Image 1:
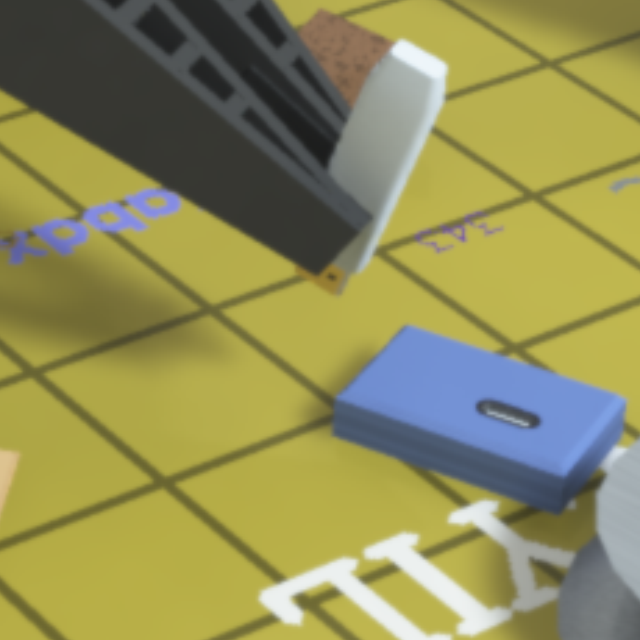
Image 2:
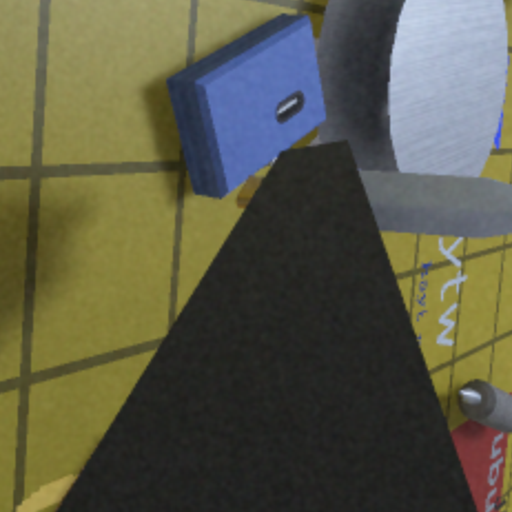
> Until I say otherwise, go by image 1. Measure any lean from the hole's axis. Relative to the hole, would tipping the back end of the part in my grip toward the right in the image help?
No

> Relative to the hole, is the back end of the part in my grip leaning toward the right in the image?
Yes

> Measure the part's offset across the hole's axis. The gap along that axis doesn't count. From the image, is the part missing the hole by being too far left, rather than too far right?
Yes

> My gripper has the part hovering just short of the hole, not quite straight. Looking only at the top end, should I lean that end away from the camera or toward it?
Away from the camera.

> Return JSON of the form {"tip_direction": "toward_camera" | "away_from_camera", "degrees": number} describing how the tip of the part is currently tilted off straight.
{"tip_direction": "away_from_camera", "degrees": 12}

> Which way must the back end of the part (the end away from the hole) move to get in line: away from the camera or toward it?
Away from the camera

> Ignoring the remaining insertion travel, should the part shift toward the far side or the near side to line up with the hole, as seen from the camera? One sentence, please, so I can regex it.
It should shift toward the near side.

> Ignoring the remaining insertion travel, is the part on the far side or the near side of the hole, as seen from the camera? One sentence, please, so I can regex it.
It is on the far side.

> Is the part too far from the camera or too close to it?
Too far from the camera, by 11.8 mm.
